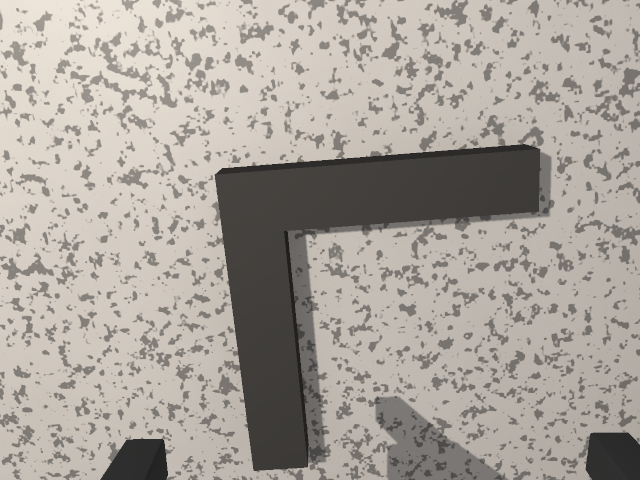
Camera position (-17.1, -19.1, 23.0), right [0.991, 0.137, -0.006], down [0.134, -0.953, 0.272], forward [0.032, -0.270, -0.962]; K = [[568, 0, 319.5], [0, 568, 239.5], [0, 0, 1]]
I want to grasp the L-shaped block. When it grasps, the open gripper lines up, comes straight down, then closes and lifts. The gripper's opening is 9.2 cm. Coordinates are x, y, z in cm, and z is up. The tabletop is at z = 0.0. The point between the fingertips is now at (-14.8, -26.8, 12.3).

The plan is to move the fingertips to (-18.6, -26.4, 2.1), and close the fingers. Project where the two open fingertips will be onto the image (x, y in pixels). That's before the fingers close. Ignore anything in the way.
(139, 269) and (377, 265)

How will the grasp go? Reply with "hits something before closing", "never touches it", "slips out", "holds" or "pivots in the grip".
never touches it
